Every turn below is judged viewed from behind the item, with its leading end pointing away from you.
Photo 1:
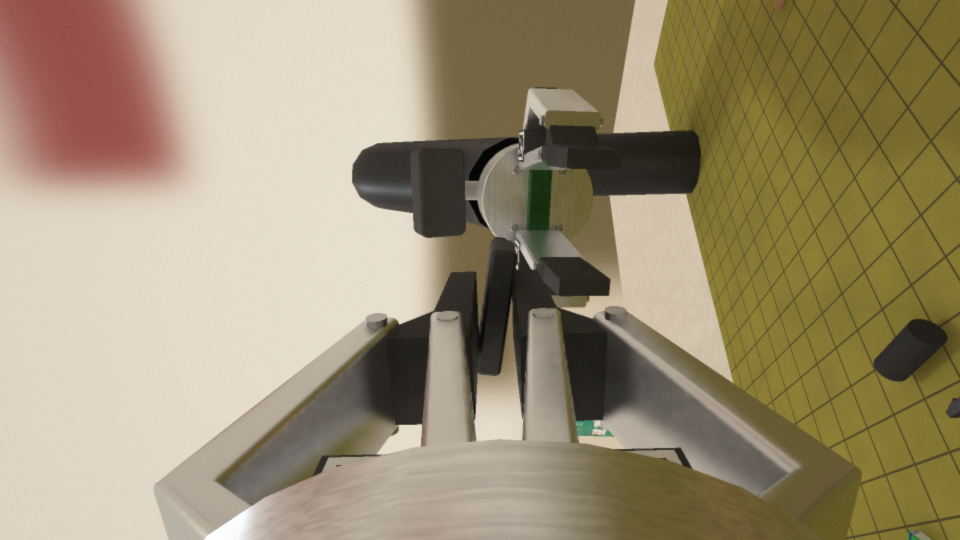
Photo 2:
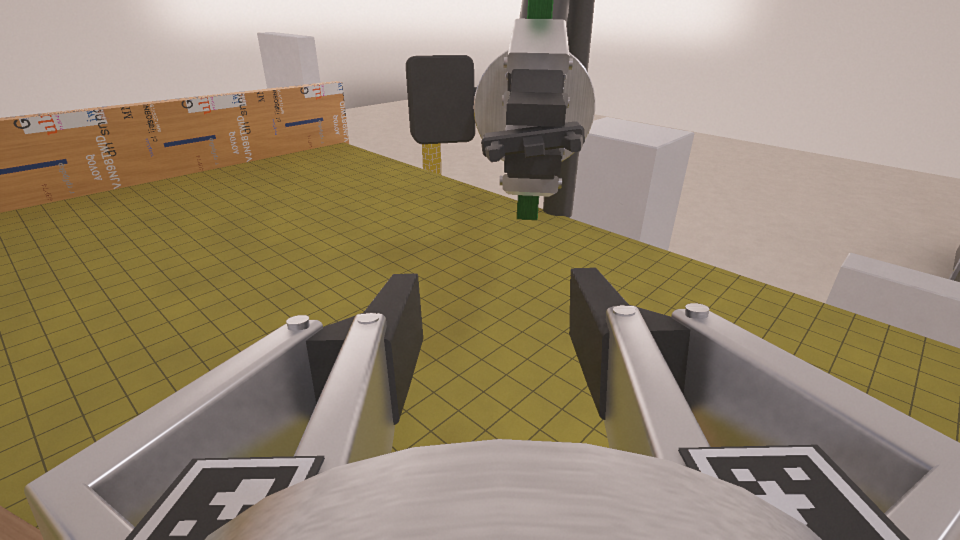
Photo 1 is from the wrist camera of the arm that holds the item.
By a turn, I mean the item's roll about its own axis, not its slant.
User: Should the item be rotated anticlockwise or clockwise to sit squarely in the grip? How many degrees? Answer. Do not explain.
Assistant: Anticlockwise, 9°
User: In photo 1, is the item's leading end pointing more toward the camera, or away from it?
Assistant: Away
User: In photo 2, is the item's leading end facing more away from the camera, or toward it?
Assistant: Toward
